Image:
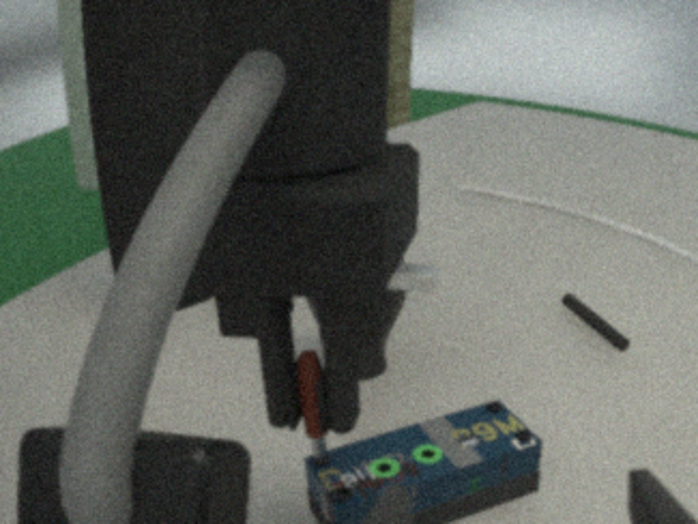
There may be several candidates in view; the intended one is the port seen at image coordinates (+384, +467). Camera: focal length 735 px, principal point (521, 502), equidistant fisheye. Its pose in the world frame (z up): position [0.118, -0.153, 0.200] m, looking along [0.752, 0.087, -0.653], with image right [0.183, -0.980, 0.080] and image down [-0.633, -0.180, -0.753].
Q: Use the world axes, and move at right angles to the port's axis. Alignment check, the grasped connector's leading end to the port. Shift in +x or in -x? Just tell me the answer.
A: +x
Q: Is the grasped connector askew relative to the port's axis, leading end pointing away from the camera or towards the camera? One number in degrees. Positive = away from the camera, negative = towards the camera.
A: -0.2
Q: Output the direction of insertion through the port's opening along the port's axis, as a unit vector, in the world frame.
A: [0.00, 0.00, -1.00]
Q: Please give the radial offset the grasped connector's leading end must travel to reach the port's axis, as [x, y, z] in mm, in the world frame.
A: [4.6, -24.1, 0.0]
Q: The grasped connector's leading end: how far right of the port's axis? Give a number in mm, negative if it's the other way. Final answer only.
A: -23.9
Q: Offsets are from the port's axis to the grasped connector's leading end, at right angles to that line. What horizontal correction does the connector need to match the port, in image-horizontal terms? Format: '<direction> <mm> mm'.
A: right 23.9 mm
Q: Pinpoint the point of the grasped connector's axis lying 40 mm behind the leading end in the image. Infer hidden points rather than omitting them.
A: (309, 363)
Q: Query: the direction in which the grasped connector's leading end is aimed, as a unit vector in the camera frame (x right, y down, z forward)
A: [-0.07, 0.75, 0.65]
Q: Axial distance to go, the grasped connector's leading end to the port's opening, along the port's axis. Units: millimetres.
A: 4.3 mm
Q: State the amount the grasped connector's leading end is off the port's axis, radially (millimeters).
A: 24.5 mm
